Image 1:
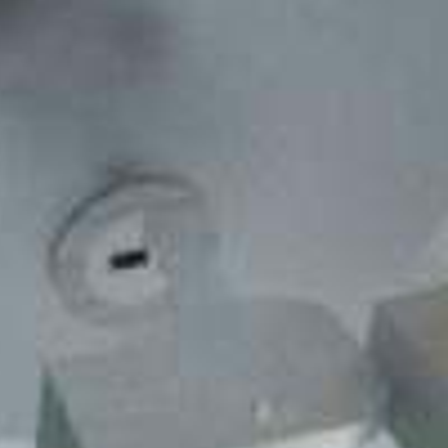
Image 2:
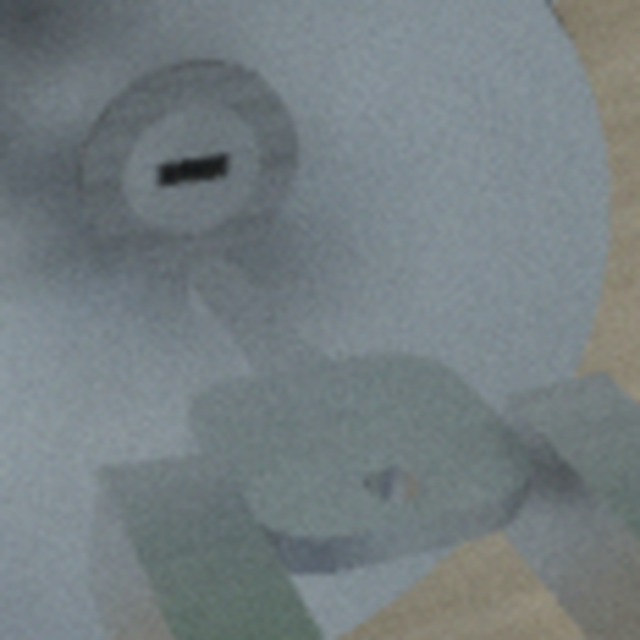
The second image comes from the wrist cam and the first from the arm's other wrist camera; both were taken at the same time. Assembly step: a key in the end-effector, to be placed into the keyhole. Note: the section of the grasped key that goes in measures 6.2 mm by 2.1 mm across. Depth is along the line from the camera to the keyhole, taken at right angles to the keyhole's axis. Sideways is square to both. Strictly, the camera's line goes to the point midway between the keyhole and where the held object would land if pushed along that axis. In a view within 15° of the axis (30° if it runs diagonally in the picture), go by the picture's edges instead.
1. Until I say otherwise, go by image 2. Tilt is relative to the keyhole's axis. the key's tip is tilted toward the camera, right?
yes

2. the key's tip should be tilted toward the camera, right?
no

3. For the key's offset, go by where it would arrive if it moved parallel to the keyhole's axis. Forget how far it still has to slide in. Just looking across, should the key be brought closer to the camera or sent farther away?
closer
